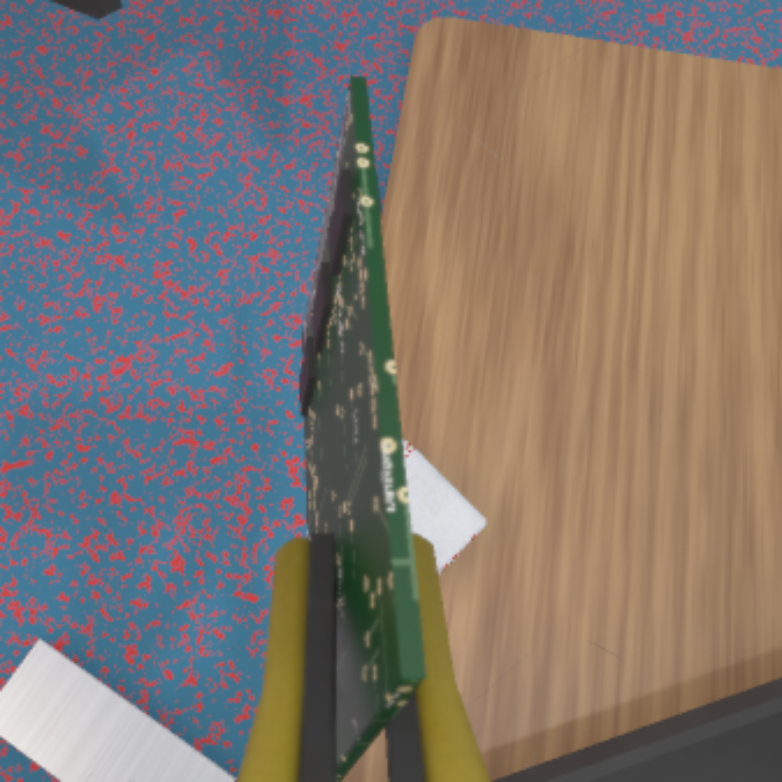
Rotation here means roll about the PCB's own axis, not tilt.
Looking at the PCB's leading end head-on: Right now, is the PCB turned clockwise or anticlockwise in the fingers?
anticlockwise
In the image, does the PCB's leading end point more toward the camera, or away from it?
away
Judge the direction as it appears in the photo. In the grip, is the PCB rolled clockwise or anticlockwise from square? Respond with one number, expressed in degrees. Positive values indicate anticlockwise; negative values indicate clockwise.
-10
